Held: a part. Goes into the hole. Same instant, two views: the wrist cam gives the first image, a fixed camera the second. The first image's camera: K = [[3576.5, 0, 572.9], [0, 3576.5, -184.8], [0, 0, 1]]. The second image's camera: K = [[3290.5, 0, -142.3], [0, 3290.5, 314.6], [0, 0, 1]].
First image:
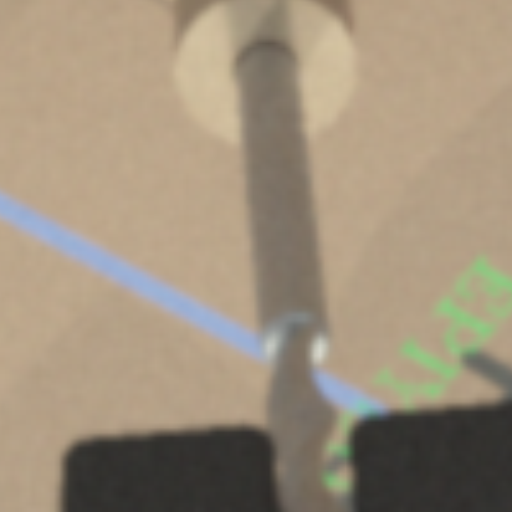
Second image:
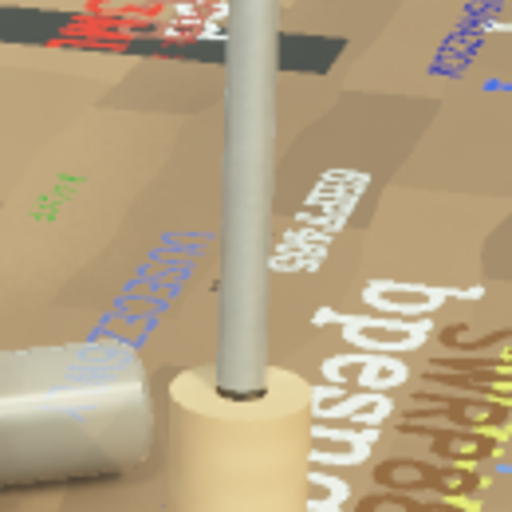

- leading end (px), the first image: (266, 70)
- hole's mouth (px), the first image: (266, 70)
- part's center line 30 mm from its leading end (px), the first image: (299, 382)
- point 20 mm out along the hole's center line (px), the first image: (280, 286)
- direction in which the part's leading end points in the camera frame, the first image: [-0.13, -0.40, 0.91]
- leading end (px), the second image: (241, 387)
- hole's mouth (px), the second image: (241, 390)
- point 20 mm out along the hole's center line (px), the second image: (252, 105)
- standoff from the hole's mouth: 0.2 mm
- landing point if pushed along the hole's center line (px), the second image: (241, 390)
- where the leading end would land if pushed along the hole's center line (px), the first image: (266, 68)
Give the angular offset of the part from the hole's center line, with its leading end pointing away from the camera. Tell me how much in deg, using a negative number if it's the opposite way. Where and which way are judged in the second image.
-3
